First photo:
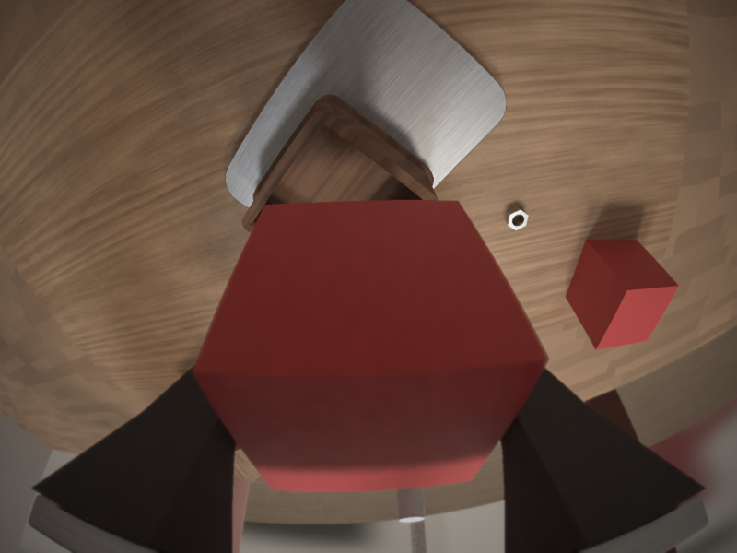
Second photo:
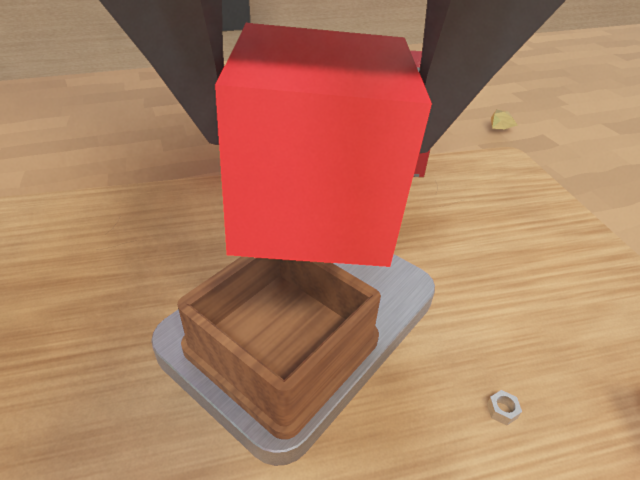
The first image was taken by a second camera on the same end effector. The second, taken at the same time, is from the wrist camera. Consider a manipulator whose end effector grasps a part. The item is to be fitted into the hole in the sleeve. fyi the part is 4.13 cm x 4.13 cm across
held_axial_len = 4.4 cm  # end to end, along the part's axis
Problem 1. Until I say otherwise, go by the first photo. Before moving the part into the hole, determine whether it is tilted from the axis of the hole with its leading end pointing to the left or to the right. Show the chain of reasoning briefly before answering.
Leading end at [363, 279]
30 mm back along its center line: [368, 382]
If it were straight, that would be at [361, 384]
The difference has a component of 6.8 px to the right
At about 5.64 px/mm, that's 6.8 / 5.64 = 1.2 mm
Its tail end leans asin(1.2 / 30) = 2° that way, so its leading end points to the left
Final answer: left
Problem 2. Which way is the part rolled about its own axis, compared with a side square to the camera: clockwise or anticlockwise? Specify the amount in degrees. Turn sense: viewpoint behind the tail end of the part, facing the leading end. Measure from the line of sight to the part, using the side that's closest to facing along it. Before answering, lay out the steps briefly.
Across its leading end, its midline runs from [278, 282] to [446, 277]
Square to the camera, that would run from [279, 284] to [446, 275]
So it's rolled about 2° clockwise
Final answer: 2 degrees clockwise
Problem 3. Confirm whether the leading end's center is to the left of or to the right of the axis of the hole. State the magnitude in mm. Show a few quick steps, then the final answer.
Leading end at [363, 279], hole at [336, 212]
Gap along the axis ≈ 37.0 mm
Pushed straight in, it lands at [364, 210]
Its miss has a component of 27.3 px to the right
Scale that way ≈ 3.01 px/mm
Offset = 27.3 / 3.01 = 9.1 mm
Final answer: 9.1 mm right
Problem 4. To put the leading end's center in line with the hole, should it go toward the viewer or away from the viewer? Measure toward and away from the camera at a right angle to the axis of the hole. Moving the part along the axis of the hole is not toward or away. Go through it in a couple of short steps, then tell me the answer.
The first photo: leading end at [363, 279], hole at [336, 212]
The second photo: leading end at [311, 211], hole at [281, 298]
Let g be the gap along the axis, d the offset away from the first photo's camera, and s the offset to the right in the first photo
s ≈ 9.1 mm
In the first photo it looks 14.8 mm out along the axis: 0.46 g + 0.88 d - 0.08 s = 14.8
In the second photo it looks 24.4 mm out along the axis: 0.66 g - 0.73 d - 0.15 s = 24.4
Solving: g = 37.1 mm, d = -1.7 mm
Final answer: away
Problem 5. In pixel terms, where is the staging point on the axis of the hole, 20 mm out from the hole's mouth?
[331, 244]
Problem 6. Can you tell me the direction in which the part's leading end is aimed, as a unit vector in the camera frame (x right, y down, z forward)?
[-0.05, -0.60, 0.80]
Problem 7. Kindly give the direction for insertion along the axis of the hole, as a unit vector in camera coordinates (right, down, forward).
[0.00, -0.61, 0.79]
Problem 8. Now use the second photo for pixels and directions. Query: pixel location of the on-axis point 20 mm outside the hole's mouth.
[280, 255]
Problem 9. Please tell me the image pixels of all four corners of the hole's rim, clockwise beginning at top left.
[189, 302], [278, 239], [369, 295], [284, 378]
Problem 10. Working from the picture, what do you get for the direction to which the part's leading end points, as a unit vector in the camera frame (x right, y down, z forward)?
[-0.08, 0.76, 0.64]
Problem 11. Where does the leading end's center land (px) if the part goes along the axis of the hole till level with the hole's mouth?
[308, 298]
